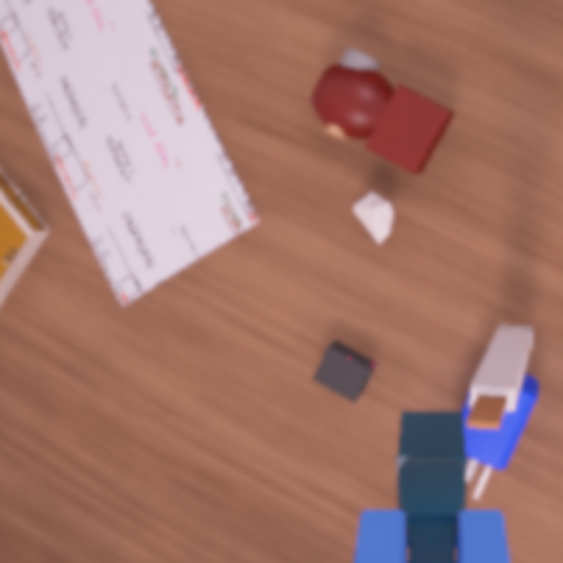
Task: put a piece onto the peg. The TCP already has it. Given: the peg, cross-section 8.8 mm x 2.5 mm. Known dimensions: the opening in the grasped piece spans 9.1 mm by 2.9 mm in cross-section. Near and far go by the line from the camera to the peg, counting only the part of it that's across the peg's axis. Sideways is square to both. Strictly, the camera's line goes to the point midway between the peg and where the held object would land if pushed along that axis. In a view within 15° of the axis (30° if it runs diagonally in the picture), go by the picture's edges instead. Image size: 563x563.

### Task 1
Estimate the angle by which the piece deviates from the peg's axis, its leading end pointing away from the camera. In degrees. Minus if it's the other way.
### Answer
-3.5

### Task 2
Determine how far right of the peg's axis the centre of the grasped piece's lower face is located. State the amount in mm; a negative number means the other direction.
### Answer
-11.8

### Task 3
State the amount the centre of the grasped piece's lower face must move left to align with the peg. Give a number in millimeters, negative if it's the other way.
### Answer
-11.8

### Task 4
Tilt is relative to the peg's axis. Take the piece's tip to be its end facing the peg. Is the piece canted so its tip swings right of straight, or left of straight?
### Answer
Left

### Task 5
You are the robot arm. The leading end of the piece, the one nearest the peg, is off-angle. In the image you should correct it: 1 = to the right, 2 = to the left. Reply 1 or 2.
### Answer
1

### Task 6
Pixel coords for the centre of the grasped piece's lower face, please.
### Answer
[432, 427]

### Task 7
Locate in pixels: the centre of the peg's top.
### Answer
[482, 425]

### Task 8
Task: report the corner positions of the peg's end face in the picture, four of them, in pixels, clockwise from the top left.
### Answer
[468, 421], [497, 423], [496, 428], [468, 426]

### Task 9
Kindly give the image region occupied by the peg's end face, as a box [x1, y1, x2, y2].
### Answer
[468, 421, 497, 428]

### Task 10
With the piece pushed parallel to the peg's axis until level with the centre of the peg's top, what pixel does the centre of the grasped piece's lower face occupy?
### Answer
[436, 418]

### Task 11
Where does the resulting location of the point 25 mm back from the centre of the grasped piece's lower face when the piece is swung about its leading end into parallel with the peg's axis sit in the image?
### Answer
[412, 462]

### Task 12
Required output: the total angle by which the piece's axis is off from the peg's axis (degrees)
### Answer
13.0 degrees
